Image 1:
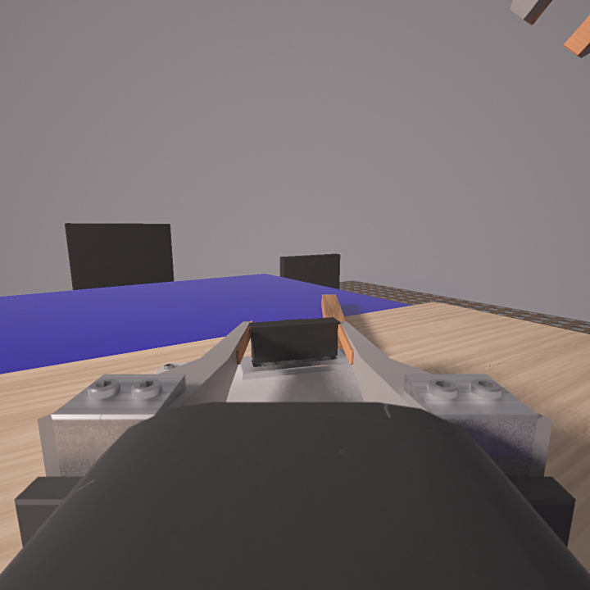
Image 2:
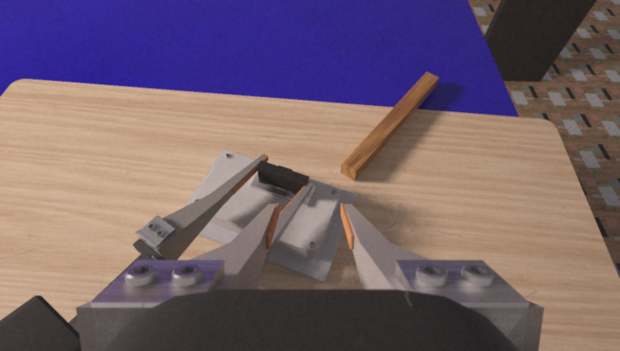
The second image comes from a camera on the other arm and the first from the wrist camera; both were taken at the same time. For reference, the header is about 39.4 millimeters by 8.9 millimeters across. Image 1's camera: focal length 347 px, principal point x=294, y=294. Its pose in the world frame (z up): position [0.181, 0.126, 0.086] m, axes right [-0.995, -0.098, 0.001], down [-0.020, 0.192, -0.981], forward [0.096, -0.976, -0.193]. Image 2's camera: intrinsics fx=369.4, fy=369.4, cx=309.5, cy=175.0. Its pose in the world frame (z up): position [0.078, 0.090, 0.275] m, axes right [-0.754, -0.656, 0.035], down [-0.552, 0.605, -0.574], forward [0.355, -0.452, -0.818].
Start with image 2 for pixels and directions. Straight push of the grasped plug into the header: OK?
Yes. It's lined up and straight, so push it straight in.

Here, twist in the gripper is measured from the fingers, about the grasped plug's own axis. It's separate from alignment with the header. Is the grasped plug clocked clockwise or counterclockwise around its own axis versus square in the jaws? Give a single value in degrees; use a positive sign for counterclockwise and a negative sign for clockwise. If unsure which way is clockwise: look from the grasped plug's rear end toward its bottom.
14
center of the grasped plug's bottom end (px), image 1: x=294, y=356
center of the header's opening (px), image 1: x=294, y=359
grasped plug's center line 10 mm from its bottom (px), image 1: x=294, y=335
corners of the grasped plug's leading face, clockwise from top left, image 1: x=251, y=357, x=331, y=349, x=337, y=356, x=253, y=364
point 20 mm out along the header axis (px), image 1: x=294, y=317
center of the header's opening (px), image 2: x=283, y=185
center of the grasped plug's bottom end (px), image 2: x=283, y=184
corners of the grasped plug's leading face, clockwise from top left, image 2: x=263, y=172, x=307, y=188, x=303, y=196, x=258, y=180
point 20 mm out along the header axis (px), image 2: x=282, y=170
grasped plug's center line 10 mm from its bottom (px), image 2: x=282, y=177
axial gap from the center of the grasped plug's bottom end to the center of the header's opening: 0.14 cm
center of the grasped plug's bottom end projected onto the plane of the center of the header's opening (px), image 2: x=283, y=185
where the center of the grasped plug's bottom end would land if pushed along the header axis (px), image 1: x=294, y=359

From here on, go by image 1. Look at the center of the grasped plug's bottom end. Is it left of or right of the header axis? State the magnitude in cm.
0.01 cm left
